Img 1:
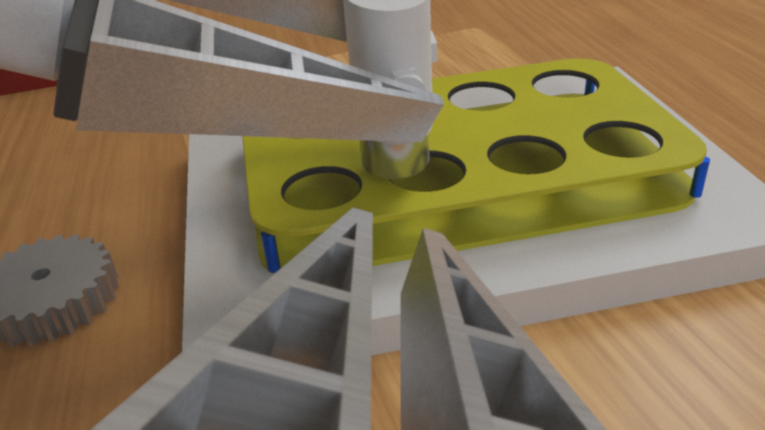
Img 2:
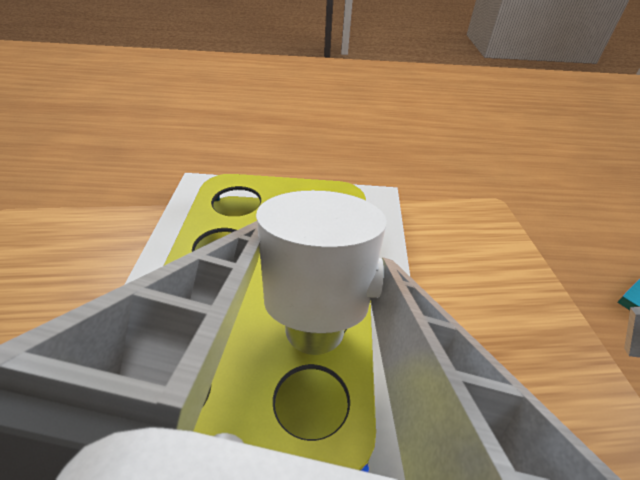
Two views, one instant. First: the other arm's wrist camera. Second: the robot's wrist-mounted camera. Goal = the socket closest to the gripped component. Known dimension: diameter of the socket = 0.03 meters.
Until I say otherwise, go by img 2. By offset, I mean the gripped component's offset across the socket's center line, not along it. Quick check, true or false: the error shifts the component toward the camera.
True
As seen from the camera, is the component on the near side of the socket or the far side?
near
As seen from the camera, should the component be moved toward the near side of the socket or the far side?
far
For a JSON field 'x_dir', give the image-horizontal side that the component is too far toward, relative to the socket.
left
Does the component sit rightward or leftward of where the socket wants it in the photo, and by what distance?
Leftward, 1.0 mm
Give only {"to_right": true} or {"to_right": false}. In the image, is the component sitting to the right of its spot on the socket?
{"to_right": false}
